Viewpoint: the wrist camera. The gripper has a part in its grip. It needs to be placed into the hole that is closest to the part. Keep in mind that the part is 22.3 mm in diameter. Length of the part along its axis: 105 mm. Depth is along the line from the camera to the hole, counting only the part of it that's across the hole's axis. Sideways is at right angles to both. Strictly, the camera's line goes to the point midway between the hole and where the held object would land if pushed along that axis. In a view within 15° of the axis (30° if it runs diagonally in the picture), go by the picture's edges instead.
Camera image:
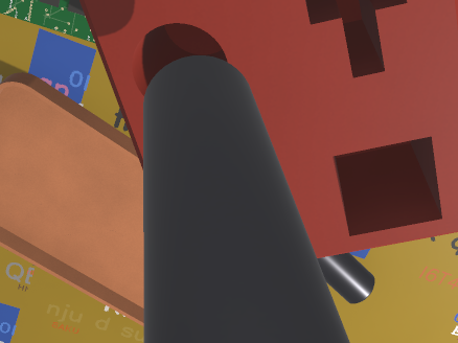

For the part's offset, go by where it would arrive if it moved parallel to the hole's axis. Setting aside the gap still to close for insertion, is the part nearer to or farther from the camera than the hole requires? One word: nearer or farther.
nearer
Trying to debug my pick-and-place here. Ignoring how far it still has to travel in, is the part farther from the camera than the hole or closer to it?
Closer
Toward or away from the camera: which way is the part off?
Toward the camera
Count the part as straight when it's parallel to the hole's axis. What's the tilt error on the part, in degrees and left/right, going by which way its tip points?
10° left
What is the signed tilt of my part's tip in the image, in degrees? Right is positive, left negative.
-10°
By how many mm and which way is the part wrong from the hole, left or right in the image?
6.0 mm right
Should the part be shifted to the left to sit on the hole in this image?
Yes
